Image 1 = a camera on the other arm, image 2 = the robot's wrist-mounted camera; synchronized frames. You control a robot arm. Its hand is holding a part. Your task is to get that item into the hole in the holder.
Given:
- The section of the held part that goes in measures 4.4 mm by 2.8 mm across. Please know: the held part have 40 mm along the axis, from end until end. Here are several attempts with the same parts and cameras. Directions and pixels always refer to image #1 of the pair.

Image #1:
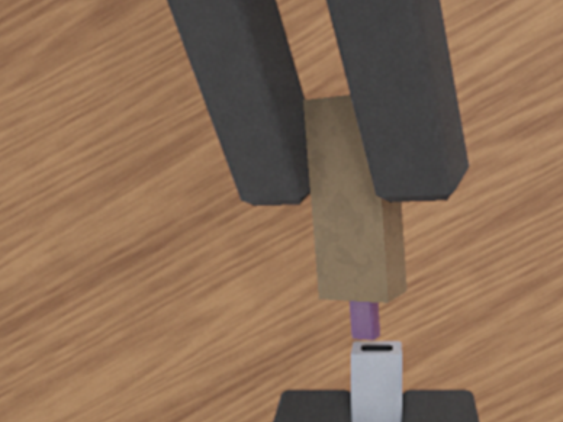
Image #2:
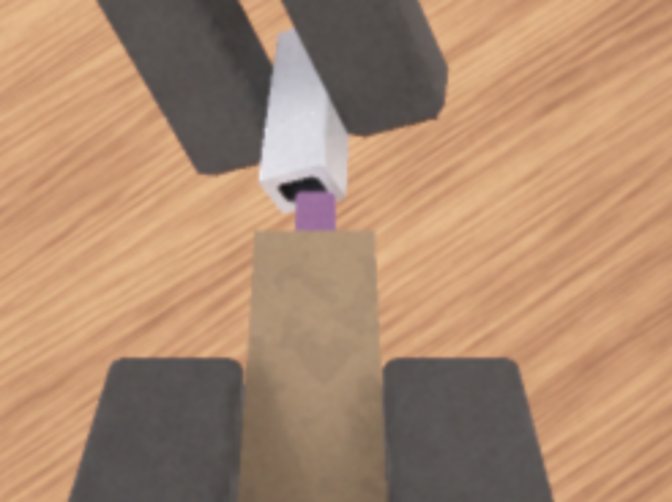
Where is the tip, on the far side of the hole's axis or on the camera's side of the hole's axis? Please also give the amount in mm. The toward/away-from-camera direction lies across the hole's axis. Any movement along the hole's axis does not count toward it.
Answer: 0 mm

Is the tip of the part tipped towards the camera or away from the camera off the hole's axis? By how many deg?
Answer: 0°

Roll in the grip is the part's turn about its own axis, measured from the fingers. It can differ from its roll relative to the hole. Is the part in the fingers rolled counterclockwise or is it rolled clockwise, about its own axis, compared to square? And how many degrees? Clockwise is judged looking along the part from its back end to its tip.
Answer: 0°
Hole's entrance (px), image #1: [376, 347]

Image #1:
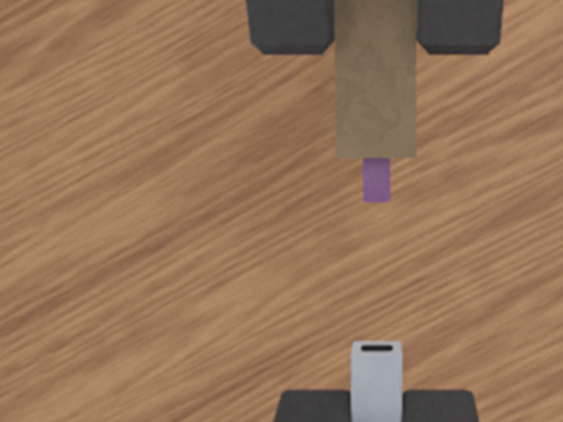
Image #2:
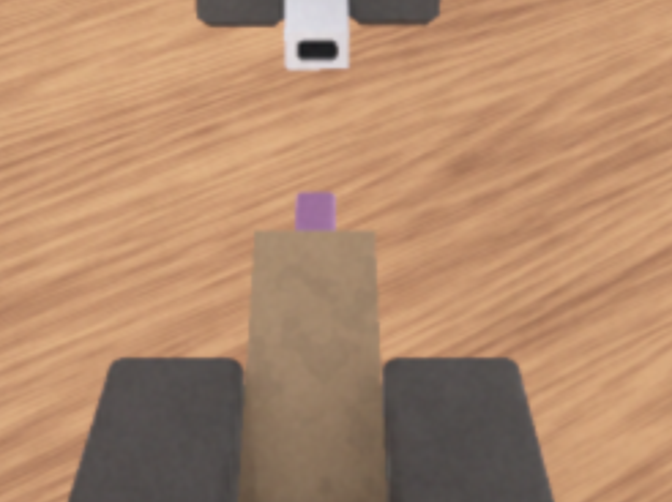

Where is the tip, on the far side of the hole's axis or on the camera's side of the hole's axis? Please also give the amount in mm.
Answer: 0 mm

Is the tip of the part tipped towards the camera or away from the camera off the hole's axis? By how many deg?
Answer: 0°

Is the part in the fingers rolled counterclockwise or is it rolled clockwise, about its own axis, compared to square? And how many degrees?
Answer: 0°
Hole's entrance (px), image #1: [376, 347]

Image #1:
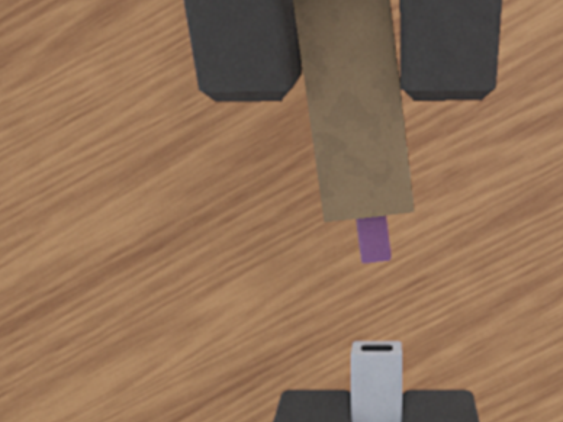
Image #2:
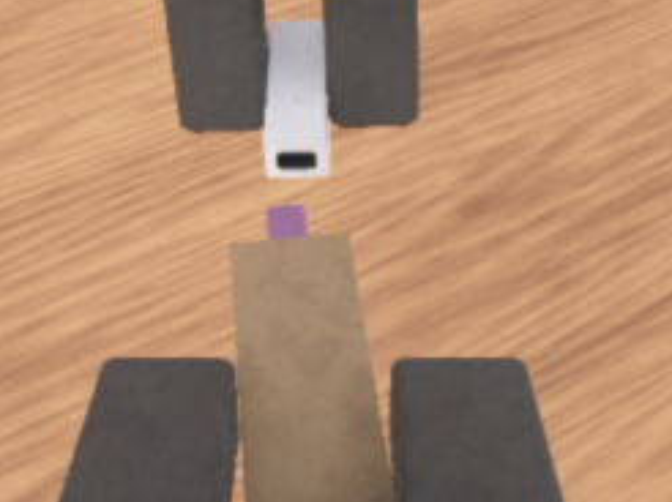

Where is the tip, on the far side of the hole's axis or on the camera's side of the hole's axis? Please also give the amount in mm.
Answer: 10 mm to the camera's side

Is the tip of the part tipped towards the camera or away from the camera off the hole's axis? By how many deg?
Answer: 4° away

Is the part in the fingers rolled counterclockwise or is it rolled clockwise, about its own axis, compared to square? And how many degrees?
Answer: 0°
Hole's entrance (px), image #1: [376, 347]

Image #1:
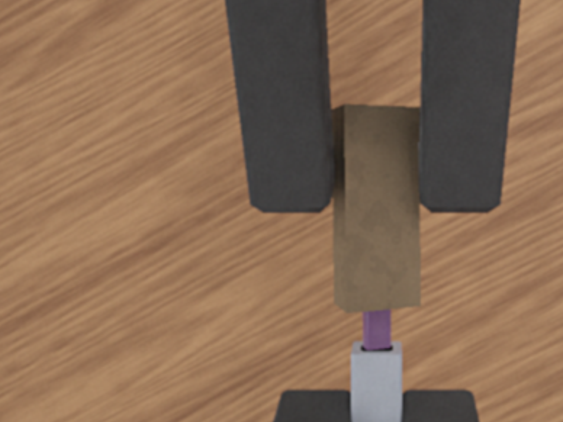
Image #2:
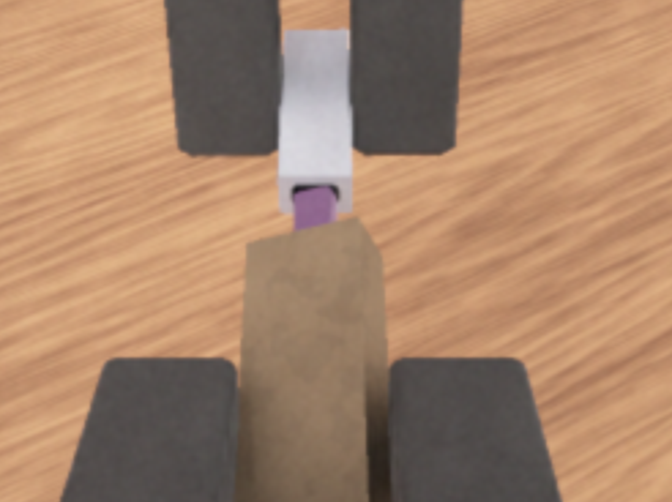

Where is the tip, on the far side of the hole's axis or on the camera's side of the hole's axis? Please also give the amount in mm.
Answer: 0 mm

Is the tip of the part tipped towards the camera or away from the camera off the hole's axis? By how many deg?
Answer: 1° towards

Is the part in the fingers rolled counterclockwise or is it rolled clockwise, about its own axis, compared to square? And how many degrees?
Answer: 21° counterclockwise
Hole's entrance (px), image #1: [376, 347]
